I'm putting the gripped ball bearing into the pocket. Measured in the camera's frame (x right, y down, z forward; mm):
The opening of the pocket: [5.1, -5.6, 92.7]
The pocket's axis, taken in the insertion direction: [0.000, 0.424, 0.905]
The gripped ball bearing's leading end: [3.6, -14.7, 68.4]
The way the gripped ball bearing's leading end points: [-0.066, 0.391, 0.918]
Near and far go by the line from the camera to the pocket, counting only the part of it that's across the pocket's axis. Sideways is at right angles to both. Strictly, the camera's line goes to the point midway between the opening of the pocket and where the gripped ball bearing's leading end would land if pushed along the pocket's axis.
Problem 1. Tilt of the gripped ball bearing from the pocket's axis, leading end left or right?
left
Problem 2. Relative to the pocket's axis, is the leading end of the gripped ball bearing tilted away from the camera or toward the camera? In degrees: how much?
away, 2°
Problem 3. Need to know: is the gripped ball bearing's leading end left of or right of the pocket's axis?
left
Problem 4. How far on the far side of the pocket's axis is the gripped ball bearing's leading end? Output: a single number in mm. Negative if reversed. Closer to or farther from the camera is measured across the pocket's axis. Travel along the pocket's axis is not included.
-2
